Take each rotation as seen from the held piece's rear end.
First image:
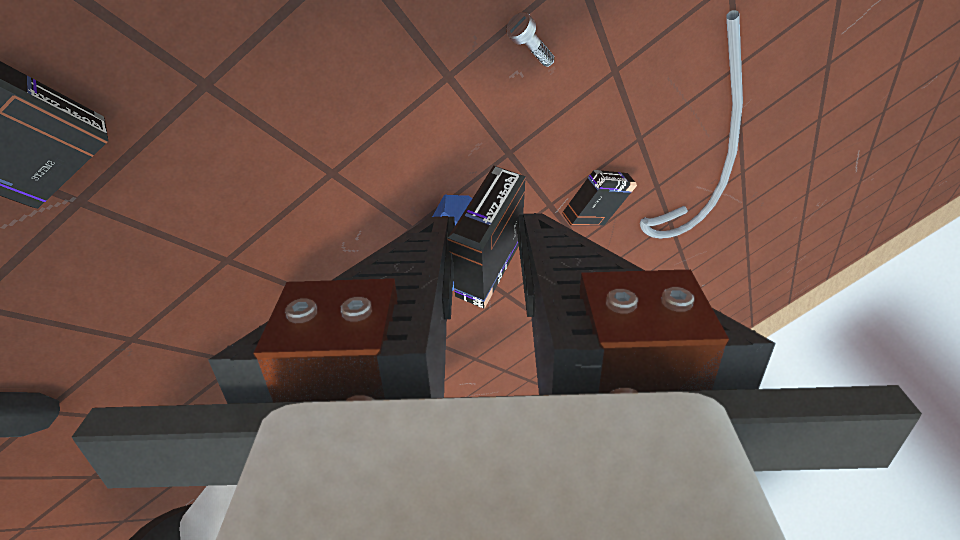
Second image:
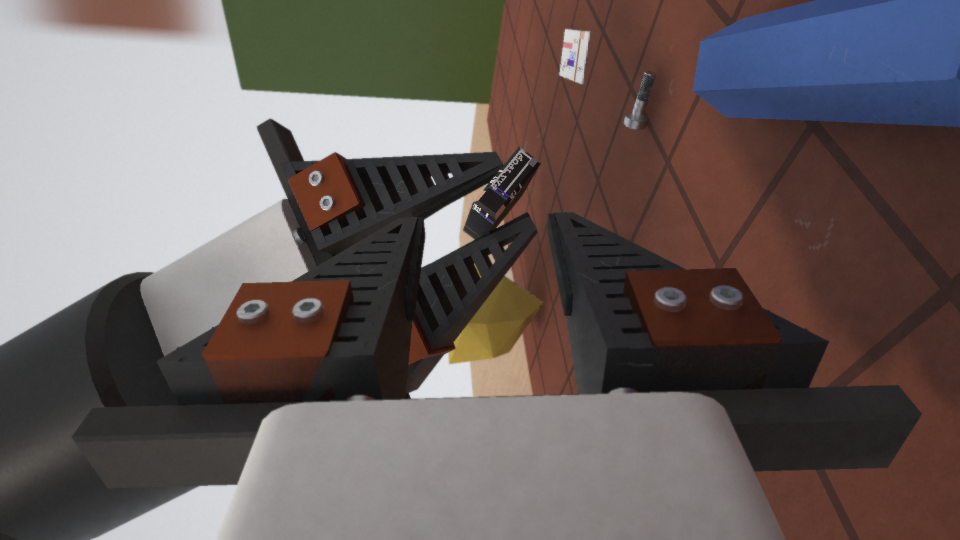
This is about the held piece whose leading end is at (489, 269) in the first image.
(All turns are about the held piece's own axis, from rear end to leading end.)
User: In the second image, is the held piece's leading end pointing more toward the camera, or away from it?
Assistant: toward
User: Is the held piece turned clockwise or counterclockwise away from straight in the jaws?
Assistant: clockwise
